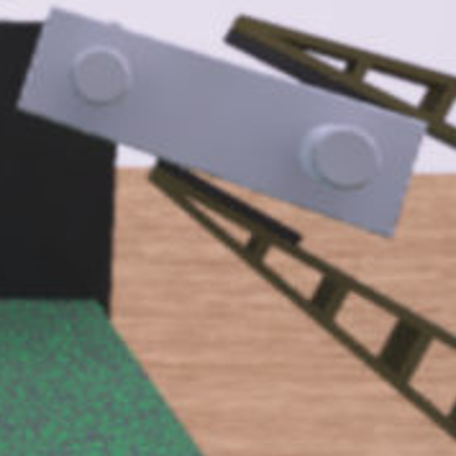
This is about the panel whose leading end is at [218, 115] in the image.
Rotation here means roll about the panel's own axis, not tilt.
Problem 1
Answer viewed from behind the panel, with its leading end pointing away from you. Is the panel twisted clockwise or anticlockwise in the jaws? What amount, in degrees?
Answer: 11 degrees clockwise
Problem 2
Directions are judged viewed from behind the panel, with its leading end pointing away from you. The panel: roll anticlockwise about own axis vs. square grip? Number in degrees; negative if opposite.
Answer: -11
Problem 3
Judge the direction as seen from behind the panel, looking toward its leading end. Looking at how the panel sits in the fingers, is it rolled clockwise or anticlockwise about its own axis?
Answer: clockwise
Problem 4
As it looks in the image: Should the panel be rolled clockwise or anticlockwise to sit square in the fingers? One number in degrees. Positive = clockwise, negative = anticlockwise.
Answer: 11
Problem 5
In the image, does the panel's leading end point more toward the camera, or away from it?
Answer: toward
